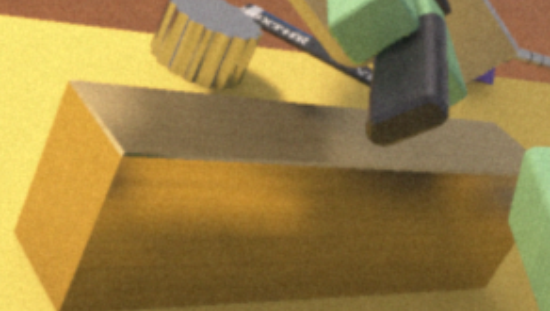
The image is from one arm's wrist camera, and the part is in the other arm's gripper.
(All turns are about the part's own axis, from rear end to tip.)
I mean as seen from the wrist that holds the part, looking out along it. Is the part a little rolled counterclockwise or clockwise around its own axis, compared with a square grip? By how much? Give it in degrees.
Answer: counterclockwise, 7.2°
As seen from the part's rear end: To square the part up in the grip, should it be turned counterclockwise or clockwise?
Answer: clockwise
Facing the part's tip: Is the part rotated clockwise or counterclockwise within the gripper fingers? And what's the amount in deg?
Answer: clockwise, 7.2°
